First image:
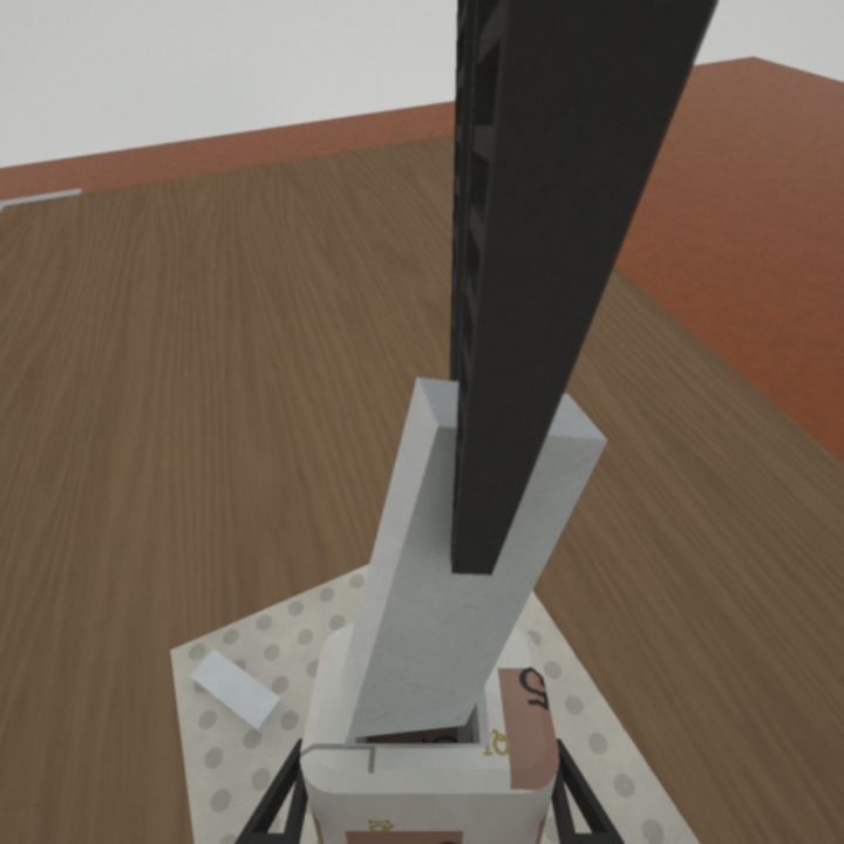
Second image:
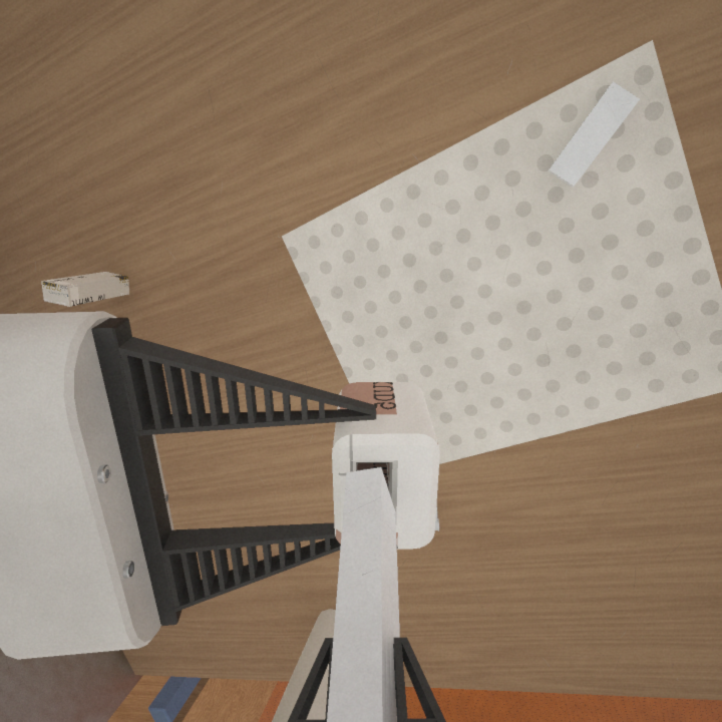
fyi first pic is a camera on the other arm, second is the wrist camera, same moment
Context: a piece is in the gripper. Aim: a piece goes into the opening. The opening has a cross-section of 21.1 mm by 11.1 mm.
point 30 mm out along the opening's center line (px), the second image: (376, 570)
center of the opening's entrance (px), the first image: (418, 707)
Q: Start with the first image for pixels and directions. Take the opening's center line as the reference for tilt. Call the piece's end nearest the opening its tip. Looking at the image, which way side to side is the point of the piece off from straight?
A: Left
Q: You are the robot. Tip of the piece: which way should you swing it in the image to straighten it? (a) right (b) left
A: a
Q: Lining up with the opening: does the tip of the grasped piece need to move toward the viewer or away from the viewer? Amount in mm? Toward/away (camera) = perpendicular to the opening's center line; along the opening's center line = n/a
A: away, 0.6 mm
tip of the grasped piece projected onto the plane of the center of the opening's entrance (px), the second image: (371, 486)
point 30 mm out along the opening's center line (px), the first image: (416, 585)
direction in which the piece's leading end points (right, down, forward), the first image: [-0.23, 0.83, 0.51]
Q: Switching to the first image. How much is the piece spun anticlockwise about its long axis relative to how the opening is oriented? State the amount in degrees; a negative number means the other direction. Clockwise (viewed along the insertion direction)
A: 13
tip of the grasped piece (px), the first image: (402, 701)
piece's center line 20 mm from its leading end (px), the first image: (429, 628)
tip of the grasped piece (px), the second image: (371, 492)
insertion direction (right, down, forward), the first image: [0.00, 0.86, 0.50]
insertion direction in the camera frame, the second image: [-0.01, -0.36, 0.93]
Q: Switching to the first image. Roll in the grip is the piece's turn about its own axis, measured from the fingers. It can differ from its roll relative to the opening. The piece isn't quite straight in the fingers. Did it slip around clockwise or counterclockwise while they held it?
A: It slipped around counterclockwise, 14 degrees.
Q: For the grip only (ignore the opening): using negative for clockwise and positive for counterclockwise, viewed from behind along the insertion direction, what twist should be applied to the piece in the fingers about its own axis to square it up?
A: -14°
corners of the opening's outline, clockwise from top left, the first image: (361, 678), (475, 678), (480, 738), (354, 738)
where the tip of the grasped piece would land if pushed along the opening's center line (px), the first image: (402, 711)
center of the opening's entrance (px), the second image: (374, 494)
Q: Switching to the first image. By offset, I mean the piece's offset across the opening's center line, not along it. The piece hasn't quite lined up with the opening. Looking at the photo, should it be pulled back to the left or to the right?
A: It should be pulled back to the right.
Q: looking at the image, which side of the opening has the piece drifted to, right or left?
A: left
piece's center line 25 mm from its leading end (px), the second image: (370, 571)
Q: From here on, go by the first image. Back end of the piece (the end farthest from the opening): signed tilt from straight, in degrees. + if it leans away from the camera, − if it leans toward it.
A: -3°
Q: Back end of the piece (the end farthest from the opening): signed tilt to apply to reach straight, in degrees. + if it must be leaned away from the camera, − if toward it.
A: 3°
